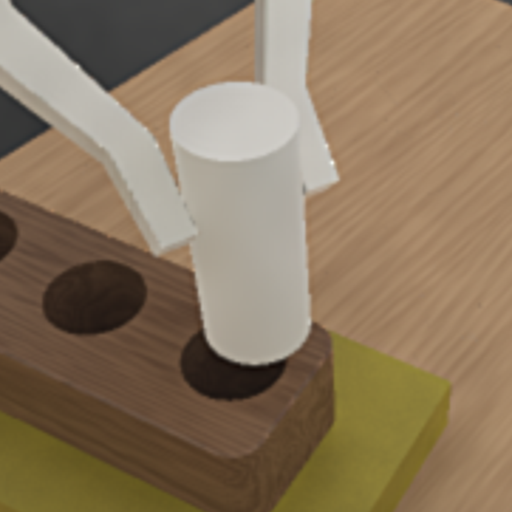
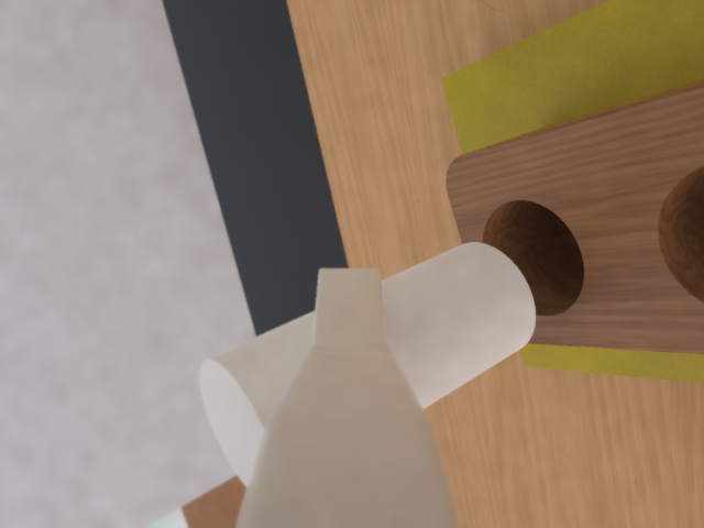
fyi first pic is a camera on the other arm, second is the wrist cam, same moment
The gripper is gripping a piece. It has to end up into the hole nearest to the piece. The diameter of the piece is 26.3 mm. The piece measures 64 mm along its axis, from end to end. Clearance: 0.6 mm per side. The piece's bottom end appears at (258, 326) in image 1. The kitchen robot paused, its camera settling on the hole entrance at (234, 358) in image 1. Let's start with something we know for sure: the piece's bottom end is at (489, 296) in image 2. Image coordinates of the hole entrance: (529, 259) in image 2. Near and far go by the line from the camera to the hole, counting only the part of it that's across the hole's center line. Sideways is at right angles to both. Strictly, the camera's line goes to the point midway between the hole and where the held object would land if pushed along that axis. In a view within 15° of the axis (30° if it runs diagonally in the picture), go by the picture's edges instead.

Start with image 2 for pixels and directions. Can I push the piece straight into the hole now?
No. Move the piece 3.3 mm toward the top of the picture and 6.3 mm to the near side. Then slide it straight in.

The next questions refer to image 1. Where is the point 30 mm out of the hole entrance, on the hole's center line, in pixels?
(222, 277)

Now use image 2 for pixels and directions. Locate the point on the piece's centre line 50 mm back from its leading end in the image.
(305, 394)

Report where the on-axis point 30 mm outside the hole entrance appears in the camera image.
(434, 307)

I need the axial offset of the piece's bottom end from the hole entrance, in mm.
10.2 mm

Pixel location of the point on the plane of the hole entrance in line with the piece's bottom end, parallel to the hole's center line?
(518, 281)

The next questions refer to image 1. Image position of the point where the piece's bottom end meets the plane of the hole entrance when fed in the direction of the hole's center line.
(261, 352)

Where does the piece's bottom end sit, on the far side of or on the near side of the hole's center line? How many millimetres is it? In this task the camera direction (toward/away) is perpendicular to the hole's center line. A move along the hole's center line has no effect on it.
far side, 0.8 mm
